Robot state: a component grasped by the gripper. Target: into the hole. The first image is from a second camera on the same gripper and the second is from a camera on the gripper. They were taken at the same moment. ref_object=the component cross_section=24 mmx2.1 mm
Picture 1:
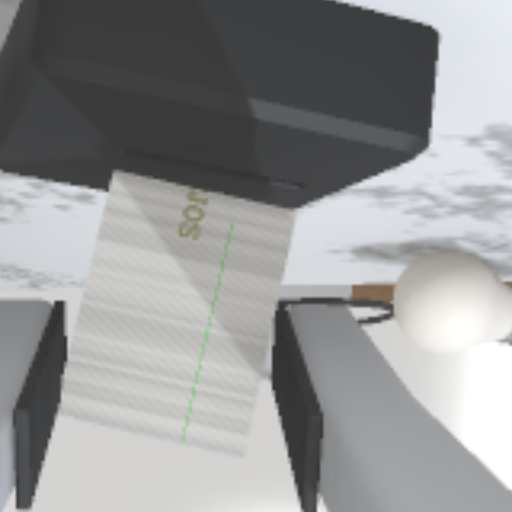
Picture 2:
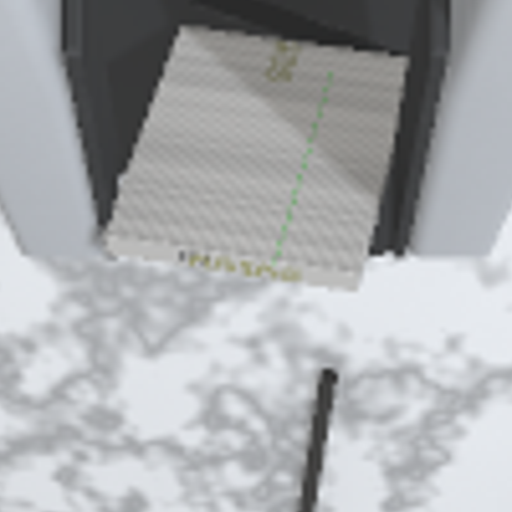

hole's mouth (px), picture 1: [216, 169]
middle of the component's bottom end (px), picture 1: [205, 192]
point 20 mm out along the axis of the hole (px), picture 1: [197, 322]
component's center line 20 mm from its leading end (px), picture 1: [170, 342]
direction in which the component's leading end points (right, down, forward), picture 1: [0.23, -0.96, 0.14]
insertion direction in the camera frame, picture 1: [0.12, -0.99, 0.11]
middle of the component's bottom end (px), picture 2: [297, 51]
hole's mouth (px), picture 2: [310, 34]
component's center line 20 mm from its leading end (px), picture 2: [256, 180]
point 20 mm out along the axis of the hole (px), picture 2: [292, 169]
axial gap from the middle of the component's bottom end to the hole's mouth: 3.2 mm
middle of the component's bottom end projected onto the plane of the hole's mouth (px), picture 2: [300, 30]
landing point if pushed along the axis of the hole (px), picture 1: [208, 168]

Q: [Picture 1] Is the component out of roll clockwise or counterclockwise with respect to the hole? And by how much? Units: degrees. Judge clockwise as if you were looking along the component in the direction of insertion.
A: 17° counterclockwise

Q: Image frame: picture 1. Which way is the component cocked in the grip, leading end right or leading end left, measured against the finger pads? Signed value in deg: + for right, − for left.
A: 12

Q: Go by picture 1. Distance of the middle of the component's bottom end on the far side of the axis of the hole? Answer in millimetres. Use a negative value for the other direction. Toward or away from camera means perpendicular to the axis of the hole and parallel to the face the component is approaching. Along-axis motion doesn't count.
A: -0.4

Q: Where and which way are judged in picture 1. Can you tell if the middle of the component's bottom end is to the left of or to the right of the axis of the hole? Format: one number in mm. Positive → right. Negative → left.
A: -1.1

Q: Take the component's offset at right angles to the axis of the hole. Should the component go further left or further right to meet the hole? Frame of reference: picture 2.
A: right

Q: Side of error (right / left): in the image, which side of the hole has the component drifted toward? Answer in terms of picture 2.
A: Left
